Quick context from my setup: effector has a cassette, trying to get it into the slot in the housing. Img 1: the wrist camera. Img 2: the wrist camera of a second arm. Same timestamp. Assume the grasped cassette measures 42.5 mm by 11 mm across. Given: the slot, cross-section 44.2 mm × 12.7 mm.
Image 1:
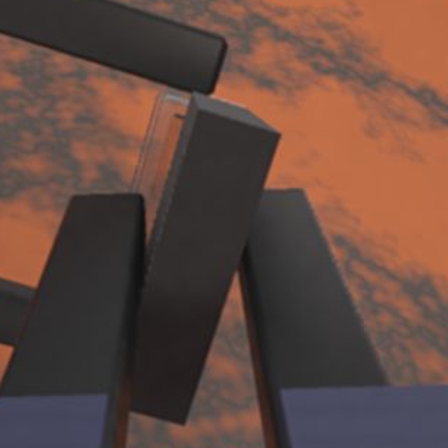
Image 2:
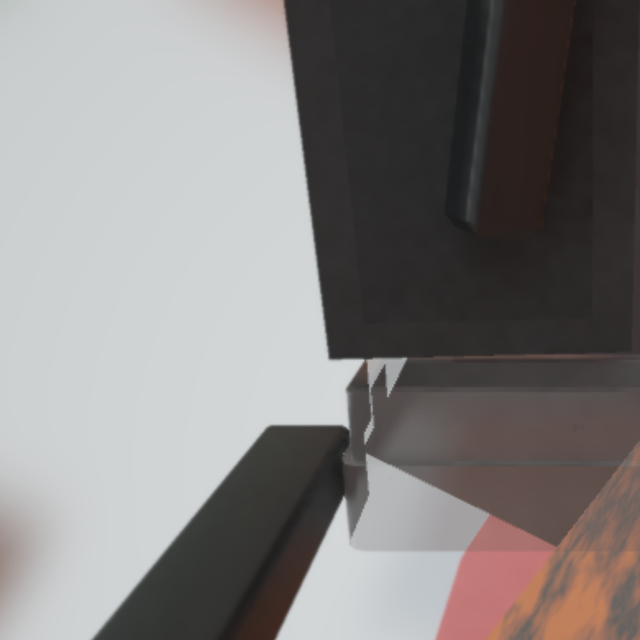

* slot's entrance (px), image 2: (528, 371)
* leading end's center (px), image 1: (187, 204)
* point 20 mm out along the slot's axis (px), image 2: (528, 231)
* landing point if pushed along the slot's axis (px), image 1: (187, 201)
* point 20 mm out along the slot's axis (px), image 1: (169, 258)
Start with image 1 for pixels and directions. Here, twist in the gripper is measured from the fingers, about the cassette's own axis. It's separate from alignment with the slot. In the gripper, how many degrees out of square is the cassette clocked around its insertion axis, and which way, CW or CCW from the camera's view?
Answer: 18° CW
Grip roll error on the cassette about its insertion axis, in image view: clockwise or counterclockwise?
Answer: clockwise
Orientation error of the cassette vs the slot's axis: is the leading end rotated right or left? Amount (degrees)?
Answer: left, 1°
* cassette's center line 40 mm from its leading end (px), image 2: (466, 38)
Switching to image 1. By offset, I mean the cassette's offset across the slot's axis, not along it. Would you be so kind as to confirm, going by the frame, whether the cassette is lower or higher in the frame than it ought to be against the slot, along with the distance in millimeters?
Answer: Higher, 6.2 mm
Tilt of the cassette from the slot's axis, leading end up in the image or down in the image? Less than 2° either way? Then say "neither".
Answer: neither
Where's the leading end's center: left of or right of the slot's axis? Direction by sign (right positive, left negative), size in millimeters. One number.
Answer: +3.1
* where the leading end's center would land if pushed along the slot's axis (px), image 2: (482, 369)
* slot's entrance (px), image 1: (172, 230)
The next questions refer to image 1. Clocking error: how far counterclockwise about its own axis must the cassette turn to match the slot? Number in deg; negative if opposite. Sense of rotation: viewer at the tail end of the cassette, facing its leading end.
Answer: 0
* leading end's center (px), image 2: (481, 346)
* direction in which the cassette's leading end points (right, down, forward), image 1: [-0.01, -0.26, 0.96]
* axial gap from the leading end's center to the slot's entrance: 3.5 mm
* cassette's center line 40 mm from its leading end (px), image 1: (190, 258)
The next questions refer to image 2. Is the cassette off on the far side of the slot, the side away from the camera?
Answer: Yes
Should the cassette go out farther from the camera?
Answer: No
